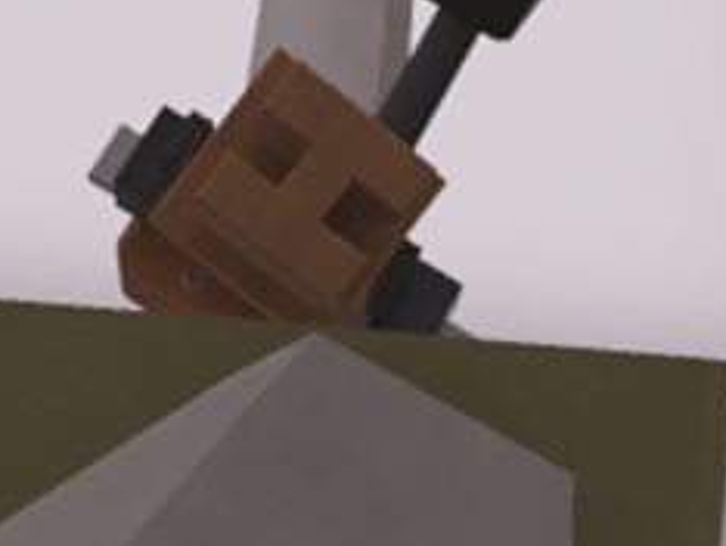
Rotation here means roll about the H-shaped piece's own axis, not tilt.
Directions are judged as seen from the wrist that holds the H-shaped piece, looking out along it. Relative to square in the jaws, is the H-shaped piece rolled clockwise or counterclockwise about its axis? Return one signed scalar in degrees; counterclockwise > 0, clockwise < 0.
+7
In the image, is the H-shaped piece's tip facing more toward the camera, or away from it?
Toward
